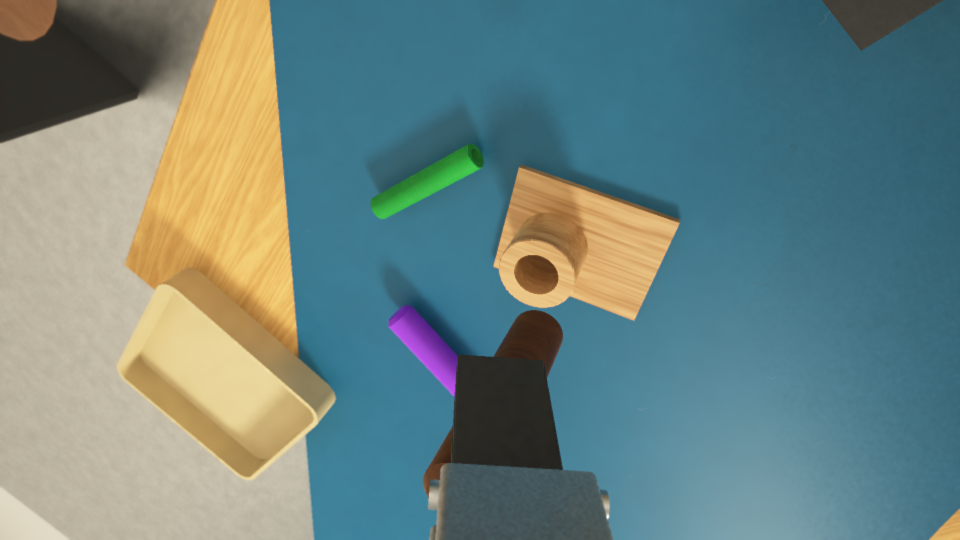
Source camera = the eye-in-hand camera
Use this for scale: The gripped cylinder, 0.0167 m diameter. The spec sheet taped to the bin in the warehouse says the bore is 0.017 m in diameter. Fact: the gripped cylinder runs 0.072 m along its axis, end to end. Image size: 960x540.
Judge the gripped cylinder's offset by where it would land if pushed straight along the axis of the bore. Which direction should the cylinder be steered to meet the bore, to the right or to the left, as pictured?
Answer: It should be steered to the left.
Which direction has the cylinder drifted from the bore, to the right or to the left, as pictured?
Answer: It has drifted to the right.
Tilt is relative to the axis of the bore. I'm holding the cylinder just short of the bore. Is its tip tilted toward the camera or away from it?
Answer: Away from the camera.
